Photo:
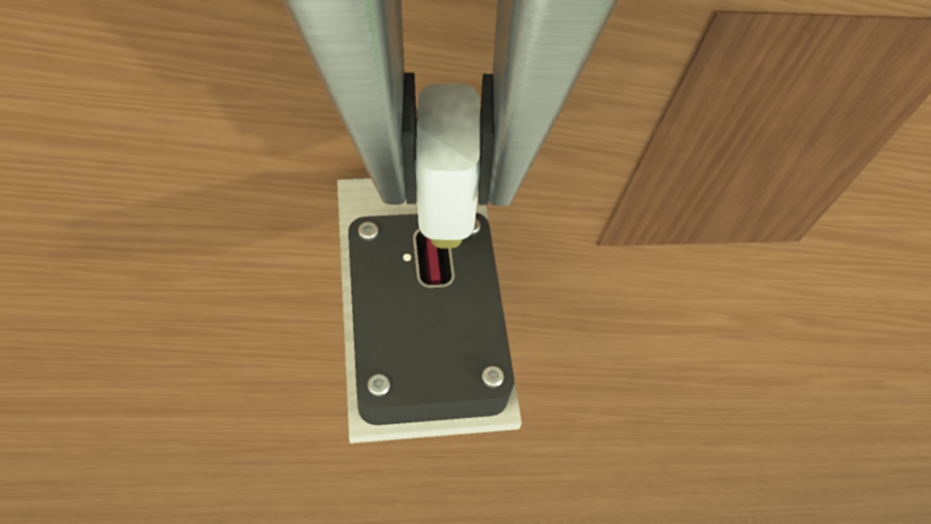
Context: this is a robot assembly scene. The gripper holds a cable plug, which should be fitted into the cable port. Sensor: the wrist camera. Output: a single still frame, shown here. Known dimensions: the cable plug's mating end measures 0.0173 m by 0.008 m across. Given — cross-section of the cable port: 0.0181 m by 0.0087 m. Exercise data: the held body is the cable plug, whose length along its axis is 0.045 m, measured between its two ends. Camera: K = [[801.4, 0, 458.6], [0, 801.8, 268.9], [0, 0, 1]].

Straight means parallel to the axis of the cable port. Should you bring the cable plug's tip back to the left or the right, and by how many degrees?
The left, 2.3°
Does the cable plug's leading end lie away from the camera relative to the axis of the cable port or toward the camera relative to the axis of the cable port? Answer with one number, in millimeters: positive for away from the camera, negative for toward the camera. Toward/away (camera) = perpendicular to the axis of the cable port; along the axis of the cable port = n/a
+2.8
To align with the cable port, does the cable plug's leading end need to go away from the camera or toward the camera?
Toward
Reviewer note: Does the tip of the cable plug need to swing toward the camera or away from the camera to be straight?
The tip needs to swing 11.1° toward the camera.
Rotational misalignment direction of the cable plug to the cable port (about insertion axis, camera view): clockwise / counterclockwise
clockwise
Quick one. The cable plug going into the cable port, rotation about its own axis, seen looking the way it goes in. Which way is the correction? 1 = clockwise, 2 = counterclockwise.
2
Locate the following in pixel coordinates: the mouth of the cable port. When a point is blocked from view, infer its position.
(433, 256)
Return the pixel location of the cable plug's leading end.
(446, 216)
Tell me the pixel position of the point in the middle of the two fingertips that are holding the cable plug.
(447, 176)
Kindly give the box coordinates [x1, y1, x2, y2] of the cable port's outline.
[415, 228, 451, 285]
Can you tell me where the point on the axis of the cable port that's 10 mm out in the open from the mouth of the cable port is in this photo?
(435, 236)
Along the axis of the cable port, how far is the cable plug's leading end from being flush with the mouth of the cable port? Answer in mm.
15.1 mm
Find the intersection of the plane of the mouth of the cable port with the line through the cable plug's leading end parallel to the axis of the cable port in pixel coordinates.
(442, 248)
